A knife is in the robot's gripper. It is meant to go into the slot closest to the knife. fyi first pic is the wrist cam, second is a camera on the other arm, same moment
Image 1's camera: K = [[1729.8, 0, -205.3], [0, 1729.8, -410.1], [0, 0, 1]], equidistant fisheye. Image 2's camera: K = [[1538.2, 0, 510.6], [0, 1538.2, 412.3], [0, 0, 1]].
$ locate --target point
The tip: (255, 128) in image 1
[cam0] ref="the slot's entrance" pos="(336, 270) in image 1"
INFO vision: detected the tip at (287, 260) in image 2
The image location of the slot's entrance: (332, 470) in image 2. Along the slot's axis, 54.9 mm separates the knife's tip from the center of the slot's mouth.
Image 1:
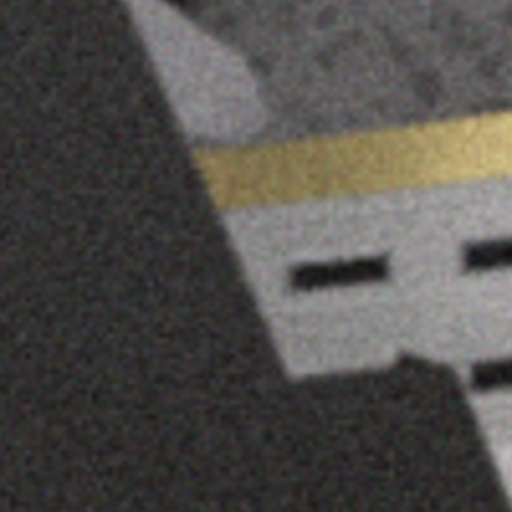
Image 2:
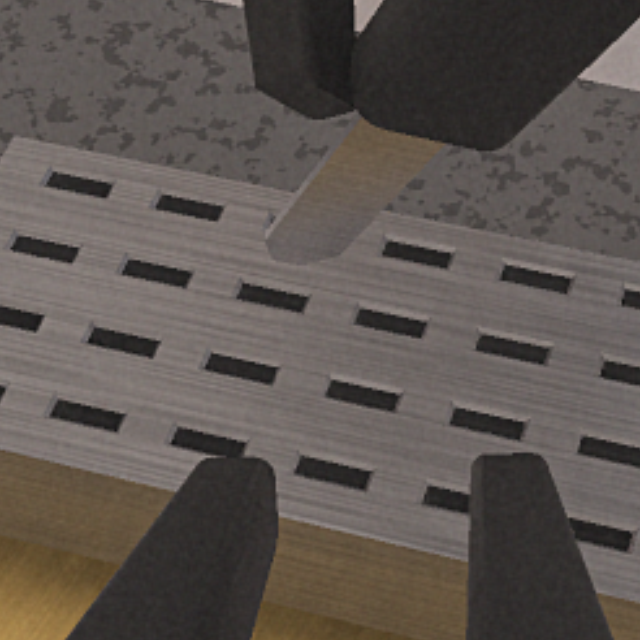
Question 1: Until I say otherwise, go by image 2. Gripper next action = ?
Swing the knife's tail end 19° left and 25° away from the camera, pivoting on its tip. Roll it 16° clockwise, as seen from its tail end. Move the knife 1.7 mm left and 2.9 mm towards the camera. Then push it straight in.
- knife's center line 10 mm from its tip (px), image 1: (190, 84)
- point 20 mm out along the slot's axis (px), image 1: (311, 217)
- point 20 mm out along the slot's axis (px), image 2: (315, 408)
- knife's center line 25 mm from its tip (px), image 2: (338, 202)
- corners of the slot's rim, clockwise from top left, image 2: (300, 452), (370, 469), (364, 487), (293, 470)
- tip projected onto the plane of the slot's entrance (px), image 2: (338, 453)
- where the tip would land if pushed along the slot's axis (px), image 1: (337, 294)
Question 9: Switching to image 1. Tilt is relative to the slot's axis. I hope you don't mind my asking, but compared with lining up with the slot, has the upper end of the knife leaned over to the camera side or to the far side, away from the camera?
Far side
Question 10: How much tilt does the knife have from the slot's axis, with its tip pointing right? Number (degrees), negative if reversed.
22
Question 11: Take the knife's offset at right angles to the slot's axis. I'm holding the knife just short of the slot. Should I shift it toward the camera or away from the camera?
I should shift it away from the camera.
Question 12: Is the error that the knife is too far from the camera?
No
